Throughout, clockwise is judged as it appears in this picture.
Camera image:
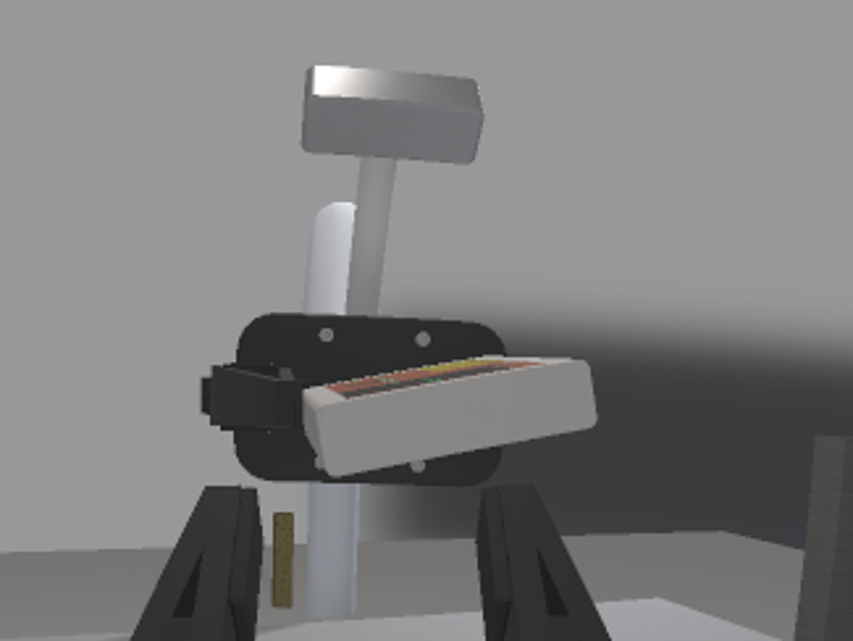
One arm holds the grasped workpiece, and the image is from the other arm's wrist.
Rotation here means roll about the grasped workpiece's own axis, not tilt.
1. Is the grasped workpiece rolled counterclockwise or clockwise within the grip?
Counterclockwise
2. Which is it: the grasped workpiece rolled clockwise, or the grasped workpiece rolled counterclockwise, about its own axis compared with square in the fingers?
Counterclockwise
